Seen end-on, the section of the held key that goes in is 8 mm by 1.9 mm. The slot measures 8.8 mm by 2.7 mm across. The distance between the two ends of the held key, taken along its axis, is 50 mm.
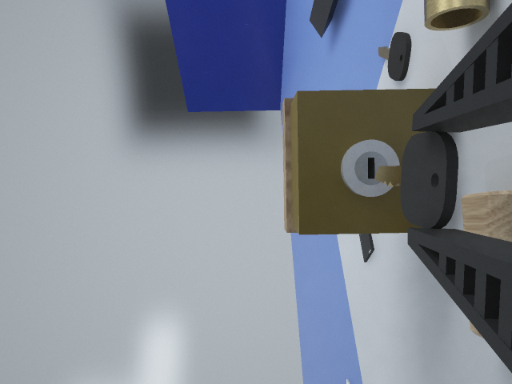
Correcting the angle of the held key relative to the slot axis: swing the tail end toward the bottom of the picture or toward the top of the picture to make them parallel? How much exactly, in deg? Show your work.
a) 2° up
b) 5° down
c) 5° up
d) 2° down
Tip at (378, 176)
50 mm back along its center line: (451, 181)
If it were straight, that would be at (445, 175)
The difference has a component of 6.4 px toward the bottom of the picture
At about 4.07 px/mm, that's 6.4 / 4.07 = 1.6 mm
Its tail end leans asin(1.6 / 50) = 2° that way, so its tip points toward the top of the picture
So: a

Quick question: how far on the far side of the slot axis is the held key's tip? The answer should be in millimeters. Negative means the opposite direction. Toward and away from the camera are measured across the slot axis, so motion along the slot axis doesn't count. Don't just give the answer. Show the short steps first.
Tip at (378, 176), slot at (371, 168)
Gap along the axis ≈ 14.2 mm
Pushed straight in, it lands at (367, 176)
Its miss has a component of 4.6 px to the near side
Scale that way ≈ 2.4 px/mm
Offset = 4.6 / 2.4 = 1.9 mm
So: -1.9

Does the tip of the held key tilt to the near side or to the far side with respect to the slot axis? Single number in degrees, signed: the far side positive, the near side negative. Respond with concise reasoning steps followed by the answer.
Tip at (378, 176)
50 mm back along its center line: (451, 181)
If it were straight, that would be at (445, 175)
The difference has a component of 6.0 px to the far side
At about 4.06 px/mm, that's 6.0 / 4.06 = 1.5 mm
Its tail end leans asin(1.5 / 50) = 2° that way, so its tip points to the near side
So: -2

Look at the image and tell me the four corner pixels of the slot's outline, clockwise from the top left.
(367, 157), (374, 157), (374, 178), (368, 178)

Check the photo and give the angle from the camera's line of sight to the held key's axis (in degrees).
20

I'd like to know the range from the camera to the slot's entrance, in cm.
16.4 cm

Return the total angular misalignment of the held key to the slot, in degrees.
2
